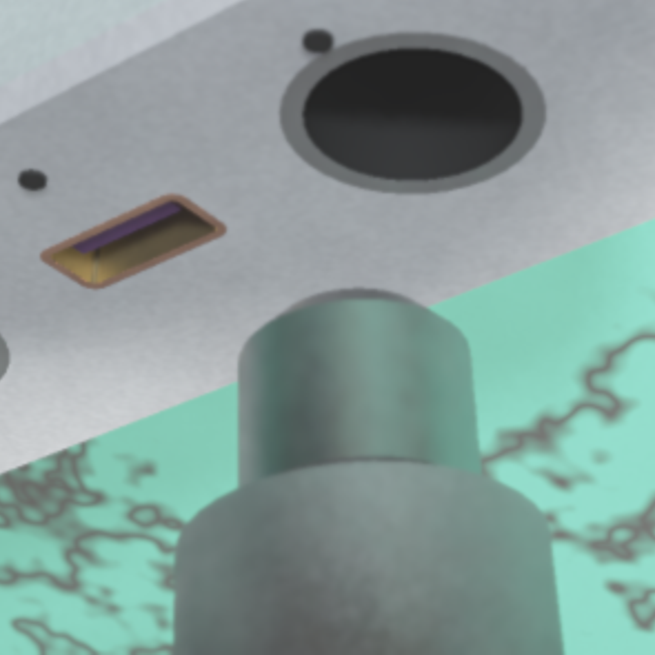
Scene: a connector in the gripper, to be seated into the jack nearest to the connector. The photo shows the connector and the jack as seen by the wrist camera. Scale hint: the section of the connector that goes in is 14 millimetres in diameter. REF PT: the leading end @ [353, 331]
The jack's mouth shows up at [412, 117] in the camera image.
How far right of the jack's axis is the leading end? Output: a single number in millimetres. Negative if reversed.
-4
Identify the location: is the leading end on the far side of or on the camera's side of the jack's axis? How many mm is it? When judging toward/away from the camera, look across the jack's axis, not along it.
0 mm
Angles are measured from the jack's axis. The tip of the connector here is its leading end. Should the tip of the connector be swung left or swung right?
It should be swung right.
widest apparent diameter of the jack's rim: 221 px
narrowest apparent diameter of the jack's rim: 134 px
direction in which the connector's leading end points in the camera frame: [-0.05, -0.76, 0.65]
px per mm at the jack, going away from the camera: 9.1
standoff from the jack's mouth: 16 mm
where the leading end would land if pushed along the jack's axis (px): [355, 116]
